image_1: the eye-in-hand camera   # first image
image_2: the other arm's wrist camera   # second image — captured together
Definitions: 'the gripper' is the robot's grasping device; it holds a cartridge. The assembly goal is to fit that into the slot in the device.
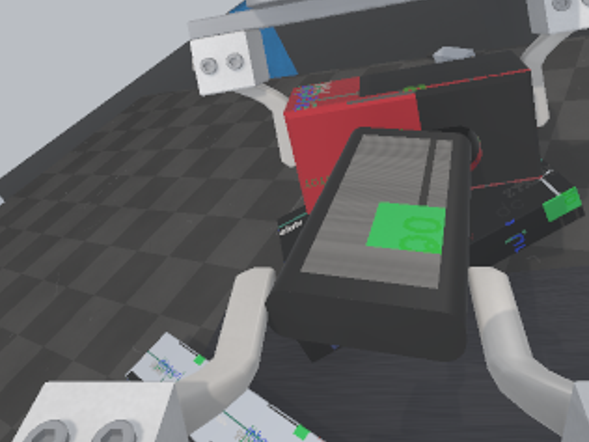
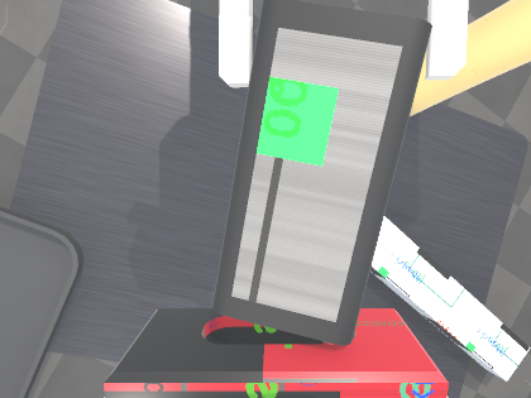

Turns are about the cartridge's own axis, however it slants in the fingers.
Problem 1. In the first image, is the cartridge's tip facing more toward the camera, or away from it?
Away
